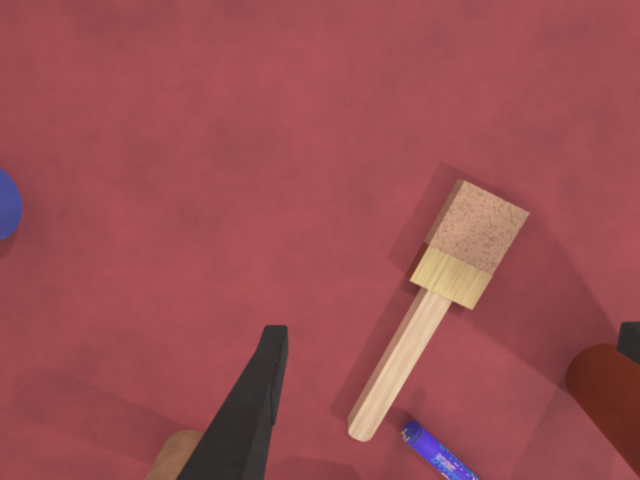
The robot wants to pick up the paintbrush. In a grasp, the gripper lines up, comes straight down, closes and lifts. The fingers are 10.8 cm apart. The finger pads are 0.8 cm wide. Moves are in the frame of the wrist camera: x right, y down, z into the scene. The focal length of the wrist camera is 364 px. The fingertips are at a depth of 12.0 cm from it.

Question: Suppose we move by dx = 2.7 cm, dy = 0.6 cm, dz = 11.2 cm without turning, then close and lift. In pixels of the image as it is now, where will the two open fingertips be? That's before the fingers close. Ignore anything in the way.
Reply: (346, 300) and (516, 298)

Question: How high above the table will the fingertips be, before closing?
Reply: 1.9 cm

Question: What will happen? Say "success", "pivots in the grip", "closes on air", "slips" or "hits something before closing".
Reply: closes on air

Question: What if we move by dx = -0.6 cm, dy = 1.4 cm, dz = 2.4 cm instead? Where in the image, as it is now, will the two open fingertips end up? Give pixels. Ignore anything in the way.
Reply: (278, 358) and (551, 356)

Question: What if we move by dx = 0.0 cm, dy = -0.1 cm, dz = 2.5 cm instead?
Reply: (293, 318) and (565, 316)

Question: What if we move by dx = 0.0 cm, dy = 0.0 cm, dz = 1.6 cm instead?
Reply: (292, 327) and (581, 324)

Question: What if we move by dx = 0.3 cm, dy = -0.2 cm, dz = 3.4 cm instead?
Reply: (302, 312) and (557, 309)

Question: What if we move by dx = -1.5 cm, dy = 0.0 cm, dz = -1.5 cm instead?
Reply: (231, 353) and (606, 349)

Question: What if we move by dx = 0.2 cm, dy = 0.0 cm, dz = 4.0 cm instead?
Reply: (301, 314) and (548, 312)

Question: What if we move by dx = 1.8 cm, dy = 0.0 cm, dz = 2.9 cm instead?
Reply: (339, 320) and (604, 317)
